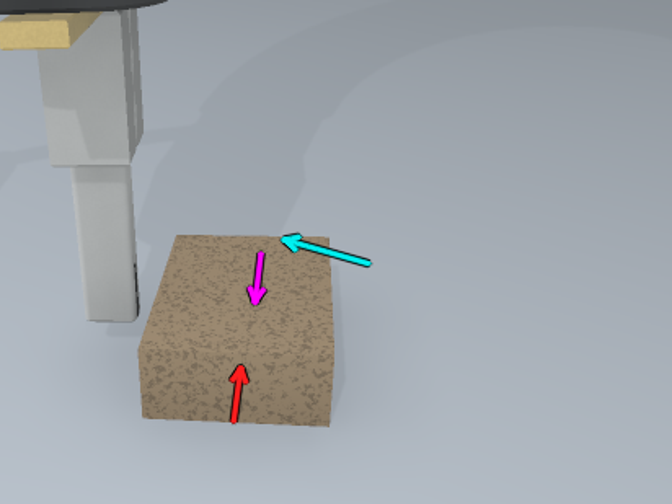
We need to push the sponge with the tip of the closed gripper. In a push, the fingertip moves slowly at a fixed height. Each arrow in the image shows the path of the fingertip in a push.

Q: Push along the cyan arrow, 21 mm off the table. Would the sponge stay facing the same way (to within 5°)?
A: No
